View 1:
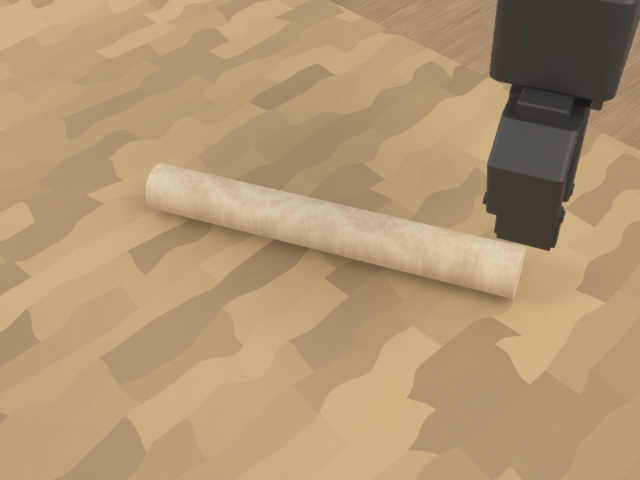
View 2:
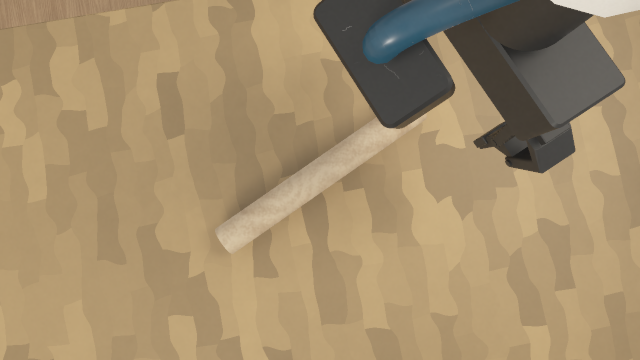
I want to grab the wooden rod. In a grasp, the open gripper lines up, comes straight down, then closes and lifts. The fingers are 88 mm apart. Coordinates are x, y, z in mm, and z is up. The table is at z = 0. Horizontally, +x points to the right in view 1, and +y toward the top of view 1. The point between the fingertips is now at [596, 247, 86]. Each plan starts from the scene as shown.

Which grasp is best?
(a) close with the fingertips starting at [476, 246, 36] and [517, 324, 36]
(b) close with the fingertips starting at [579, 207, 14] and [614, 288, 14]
(b)

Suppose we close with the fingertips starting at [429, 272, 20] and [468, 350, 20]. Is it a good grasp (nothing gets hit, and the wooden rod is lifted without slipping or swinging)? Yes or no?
No

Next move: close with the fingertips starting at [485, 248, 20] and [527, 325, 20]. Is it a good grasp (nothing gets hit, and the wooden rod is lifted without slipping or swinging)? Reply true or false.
false

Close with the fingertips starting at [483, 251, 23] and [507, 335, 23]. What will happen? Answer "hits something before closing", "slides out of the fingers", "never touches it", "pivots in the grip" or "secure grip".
slides out of the fingers

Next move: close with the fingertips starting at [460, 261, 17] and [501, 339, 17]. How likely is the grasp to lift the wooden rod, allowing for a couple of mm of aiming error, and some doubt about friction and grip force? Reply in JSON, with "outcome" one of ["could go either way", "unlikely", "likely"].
{"outcome": "could go either way"}

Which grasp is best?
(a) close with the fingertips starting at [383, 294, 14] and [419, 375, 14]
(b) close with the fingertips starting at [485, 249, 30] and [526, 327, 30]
(a)

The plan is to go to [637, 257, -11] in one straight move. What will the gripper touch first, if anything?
The table

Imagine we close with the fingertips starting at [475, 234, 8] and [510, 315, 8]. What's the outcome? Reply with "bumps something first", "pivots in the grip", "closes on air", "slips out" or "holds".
holds

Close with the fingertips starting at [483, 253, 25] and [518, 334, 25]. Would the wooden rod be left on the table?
Yes

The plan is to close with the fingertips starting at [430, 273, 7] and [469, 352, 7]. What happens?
It's held firmly, and lifts cleanly.
